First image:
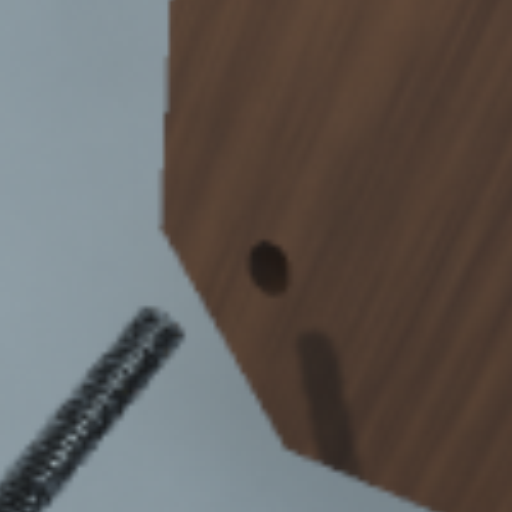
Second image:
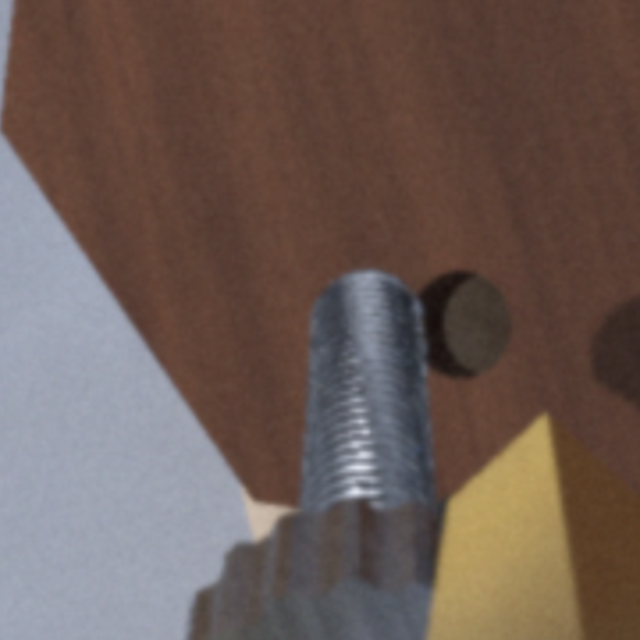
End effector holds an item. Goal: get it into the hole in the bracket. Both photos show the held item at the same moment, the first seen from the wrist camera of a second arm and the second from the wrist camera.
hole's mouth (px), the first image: [269, 268]
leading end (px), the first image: [163, 323]
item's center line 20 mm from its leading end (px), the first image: [78, 426]
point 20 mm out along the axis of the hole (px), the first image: [178, 300]
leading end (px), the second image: [367, 319]
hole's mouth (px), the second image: [460, 324]
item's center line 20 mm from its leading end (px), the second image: [367, 448]
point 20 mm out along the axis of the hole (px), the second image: [362, 325]
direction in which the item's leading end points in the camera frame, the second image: [0.00, -0.30, 0.95]
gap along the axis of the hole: 25.6 mm
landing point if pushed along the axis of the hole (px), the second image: [492, 319]
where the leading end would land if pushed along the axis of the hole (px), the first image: [280, 281]

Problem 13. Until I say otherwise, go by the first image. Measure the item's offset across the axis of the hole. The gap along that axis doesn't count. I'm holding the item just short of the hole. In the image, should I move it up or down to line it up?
up

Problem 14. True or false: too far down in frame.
True

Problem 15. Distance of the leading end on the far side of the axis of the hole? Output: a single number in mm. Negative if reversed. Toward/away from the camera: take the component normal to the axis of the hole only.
-1.4

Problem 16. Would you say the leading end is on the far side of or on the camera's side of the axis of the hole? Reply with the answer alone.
camera's side

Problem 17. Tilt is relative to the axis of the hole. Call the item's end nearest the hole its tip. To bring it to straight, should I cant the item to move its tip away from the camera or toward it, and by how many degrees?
Tip away from the camera, 15.6°

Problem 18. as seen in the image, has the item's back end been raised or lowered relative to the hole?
it's been lowered.

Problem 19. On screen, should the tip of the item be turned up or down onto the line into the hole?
down

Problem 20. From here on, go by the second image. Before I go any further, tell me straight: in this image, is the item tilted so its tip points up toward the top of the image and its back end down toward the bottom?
Yes
